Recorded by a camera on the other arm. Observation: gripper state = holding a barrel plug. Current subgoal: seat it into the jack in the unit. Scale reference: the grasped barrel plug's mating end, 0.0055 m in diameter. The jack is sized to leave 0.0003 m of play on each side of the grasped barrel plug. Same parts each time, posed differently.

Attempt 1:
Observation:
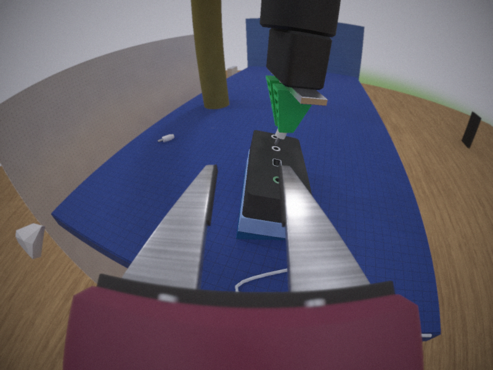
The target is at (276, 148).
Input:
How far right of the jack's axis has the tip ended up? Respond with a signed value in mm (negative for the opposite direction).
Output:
-1.2
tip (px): (276, 144)

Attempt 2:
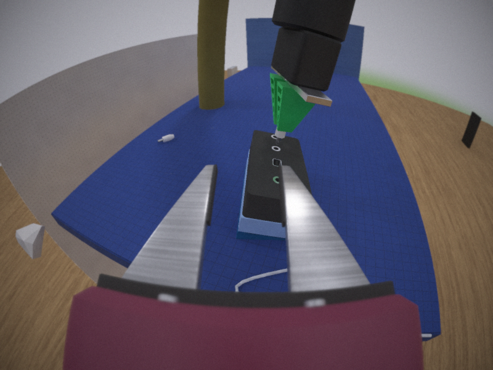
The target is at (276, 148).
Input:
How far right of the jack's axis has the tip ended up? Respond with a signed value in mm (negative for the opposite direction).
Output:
0.0
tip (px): (277, 143)

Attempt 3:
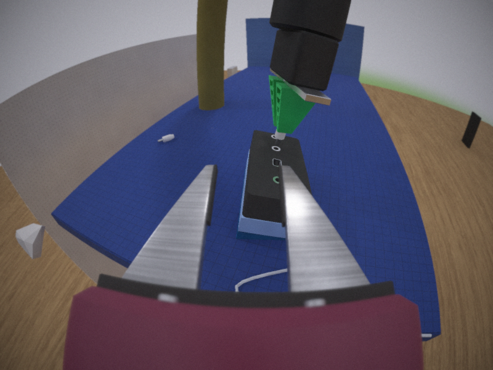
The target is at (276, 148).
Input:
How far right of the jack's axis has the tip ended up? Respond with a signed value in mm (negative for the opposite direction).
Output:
-0.2
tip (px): (276, 145)

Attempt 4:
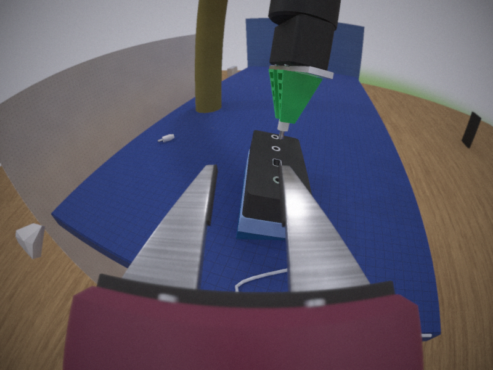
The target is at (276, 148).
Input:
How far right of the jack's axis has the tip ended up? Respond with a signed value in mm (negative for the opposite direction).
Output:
+2.1
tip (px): (280, 139)

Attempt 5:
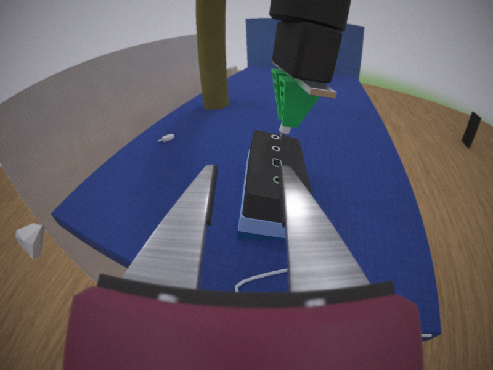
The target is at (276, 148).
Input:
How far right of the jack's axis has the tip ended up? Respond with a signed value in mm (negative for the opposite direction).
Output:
+2.6
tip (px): (280, 139)

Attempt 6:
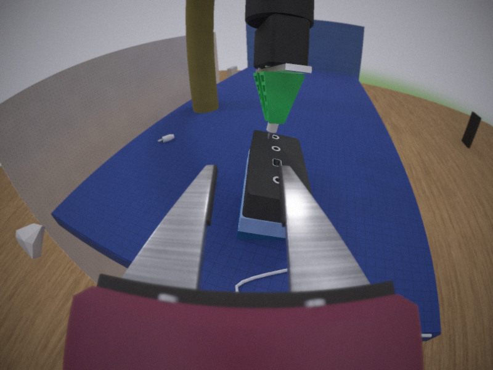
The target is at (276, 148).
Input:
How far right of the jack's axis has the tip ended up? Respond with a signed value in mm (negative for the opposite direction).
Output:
-10.4
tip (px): (269, 138)
